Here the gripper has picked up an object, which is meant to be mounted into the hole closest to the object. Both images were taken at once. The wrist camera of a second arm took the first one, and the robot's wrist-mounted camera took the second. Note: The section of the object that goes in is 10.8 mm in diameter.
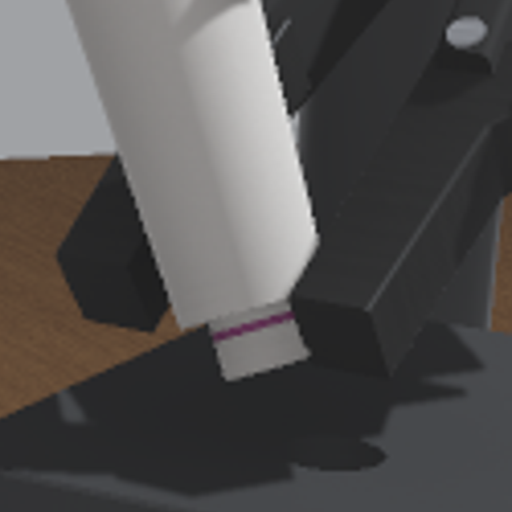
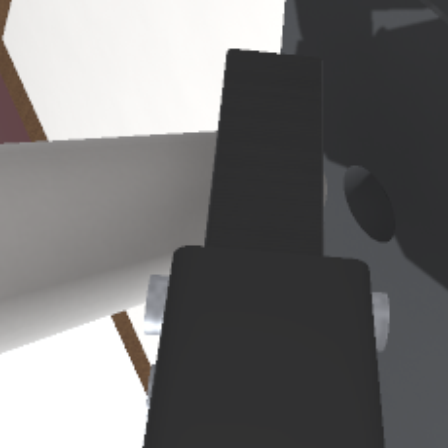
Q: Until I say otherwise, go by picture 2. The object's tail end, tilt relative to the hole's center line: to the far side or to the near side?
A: near side
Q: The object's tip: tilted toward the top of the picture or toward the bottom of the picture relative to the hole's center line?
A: down
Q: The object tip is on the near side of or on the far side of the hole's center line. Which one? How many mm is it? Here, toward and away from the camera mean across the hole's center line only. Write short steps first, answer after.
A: Picture 2: tip at [299, 185], hole at [368, 204]
Picture 1: tip at [272, 367], hole at [331, 453]
Let g be the gap along the axis, d the offset away from picture 2's camera, and s the offset downward in picture 2
s ≈ -6.7 mm
In picture 2 it looks 7.4 mm out along the axis: 0.88 g + 0.48 d + 0.01 s = 7.4
In picture 1 it looks 9.1 mm out along the axis: 0.95 g - 0.26 d + 0.18 s = 9.1
Solving: g = 10.1 mm, d = -2.9 mm
Answer: 2.9 mm to the near side
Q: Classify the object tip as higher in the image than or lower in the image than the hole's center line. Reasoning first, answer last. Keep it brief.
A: Tip at [299, 185], hole at [368, 204]
Gap along the axis ≈ 10.1 mm
Pushed straight in, it lands at [356, 158]
Its miss has a component of 46.3 px toward the top of the picture
Scale that way ≈ 6.89 px/mm
Offset = 46.3 / 6.89 = 6.7 mm
Answer: higher
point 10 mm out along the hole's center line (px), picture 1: [337, 368]
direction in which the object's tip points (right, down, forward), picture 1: [0.28, 0.96, 0.06]
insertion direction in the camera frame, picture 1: [-0.05, 0.95, 0.30]
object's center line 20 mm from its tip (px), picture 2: [187, 207]
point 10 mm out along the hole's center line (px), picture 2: [312, 232]
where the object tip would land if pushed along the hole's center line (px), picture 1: [268, 453]
